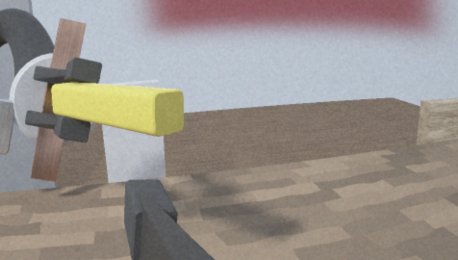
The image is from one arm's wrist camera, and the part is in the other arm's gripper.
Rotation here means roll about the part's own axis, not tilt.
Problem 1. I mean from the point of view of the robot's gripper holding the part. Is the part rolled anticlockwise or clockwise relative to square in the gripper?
Clockwise

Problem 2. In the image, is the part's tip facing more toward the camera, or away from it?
Toward
